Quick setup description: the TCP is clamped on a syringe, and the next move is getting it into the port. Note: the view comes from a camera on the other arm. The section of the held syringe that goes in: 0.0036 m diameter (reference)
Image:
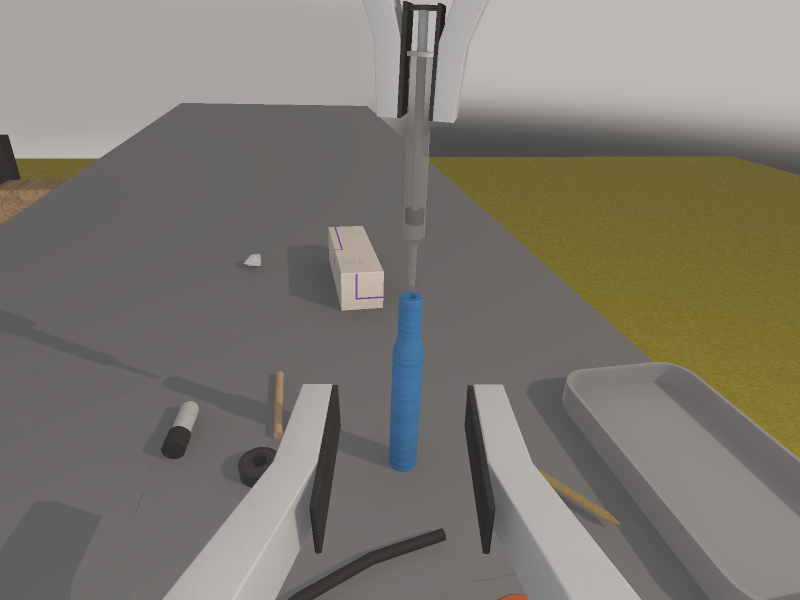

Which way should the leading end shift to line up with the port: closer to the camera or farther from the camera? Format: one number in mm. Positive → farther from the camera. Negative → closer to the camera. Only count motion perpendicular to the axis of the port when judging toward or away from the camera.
0.6
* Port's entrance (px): (411, 296)
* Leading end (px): (411, 284)
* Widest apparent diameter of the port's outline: 11 px
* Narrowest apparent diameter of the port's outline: 5 px
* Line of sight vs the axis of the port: 63°
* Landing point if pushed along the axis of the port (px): (410, 297)
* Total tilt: 0°
